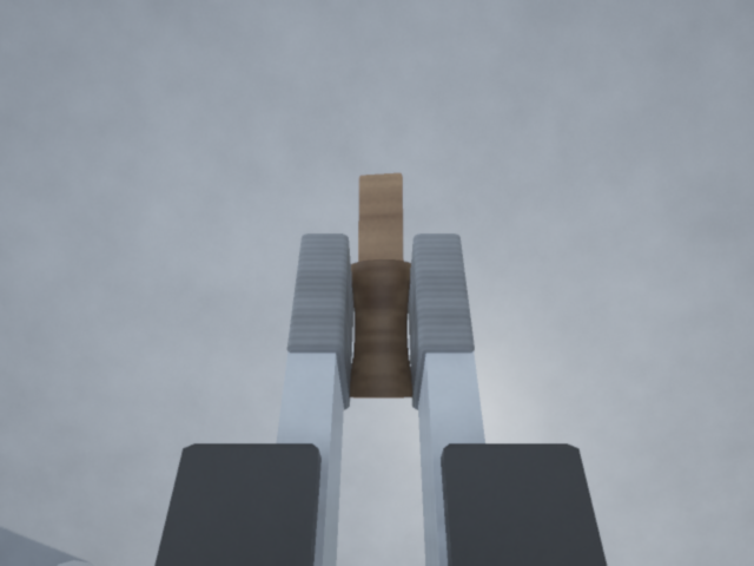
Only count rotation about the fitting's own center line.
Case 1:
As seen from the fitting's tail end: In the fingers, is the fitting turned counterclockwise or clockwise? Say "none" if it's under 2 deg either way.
Counterclockwise
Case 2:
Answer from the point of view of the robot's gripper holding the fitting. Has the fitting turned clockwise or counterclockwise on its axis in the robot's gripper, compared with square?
Counterclockwise
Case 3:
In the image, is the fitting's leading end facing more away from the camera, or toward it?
Away
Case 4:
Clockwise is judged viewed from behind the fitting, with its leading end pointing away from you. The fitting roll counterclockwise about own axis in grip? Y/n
Yes
